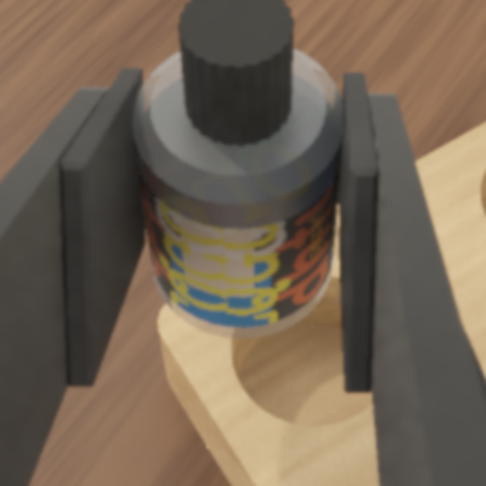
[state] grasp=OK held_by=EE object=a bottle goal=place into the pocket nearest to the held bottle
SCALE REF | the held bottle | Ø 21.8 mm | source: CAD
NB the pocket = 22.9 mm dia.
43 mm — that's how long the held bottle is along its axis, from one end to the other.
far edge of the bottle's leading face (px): x=243, y=203
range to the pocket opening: 16.4 cm
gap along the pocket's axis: 24.0 mm
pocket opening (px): x=313, y=346
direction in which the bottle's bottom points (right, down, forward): [-0.02, 0.66, 0.75]
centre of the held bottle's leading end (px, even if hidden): x=243, y=264
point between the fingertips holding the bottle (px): x=242, y=159
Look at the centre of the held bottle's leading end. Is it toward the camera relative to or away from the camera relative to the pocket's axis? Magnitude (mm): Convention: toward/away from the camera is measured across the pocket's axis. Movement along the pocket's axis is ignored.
toward, 1.2 mm
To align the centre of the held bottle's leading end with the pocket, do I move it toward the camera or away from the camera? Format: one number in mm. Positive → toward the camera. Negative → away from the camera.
-1.2
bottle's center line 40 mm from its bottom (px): x=236, y=46
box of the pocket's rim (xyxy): [231, 274, 396, 425]
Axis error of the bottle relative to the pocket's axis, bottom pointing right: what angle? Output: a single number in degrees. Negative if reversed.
-1
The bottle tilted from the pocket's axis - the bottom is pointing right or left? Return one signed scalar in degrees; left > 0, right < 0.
1
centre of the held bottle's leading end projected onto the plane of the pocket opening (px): x=249, y=355
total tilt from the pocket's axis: 1°
